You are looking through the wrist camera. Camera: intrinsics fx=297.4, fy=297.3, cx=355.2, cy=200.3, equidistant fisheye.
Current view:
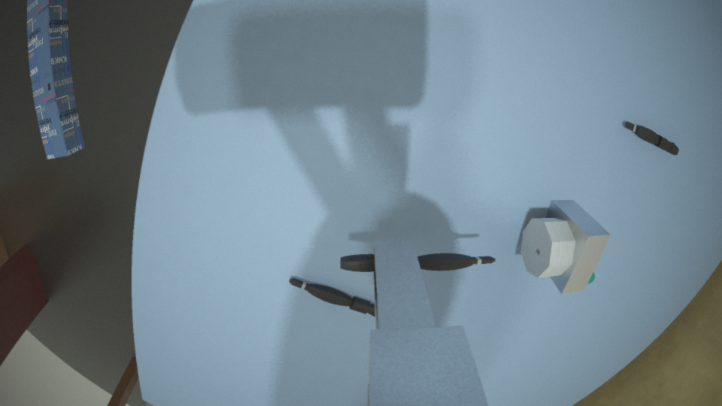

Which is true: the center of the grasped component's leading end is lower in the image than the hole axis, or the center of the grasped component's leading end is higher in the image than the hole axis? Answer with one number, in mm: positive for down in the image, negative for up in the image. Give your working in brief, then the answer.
Tip at (494, 259), hole at (537, 251)
Gap along the axis ≈ 26.7 mm
Pushed straight in, it lands at (540, 256)
Its miss has a component of 4.9 px down in the image
Scale that way ≈ 2.01 px/mm
Offset = 4.9 / 2.01 = 2.4 mm
Answer: +2.4
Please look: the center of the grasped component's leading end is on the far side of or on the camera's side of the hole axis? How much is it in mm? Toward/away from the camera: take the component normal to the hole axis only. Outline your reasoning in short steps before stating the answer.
Tip at (494, 259), hole at (537, 251)
Gap along the axis ≈ 26.7 mm
Pushed straight in, it lands at (540, 256)
Its miss has a component of 3.2 px towards the camera
Scale that way ≈ 1.07 px/mm
Offset = 3.2 / 1.07 = 3.0 mm
Answer: Camera's side, 3.0 mm
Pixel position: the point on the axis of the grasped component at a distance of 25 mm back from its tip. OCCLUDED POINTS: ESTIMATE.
(444, 261)
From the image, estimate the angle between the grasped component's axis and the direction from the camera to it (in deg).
64 deg
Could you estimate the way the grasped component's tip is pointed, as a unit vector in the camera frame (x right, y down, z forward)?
[1.00, 0.00, -0.02]
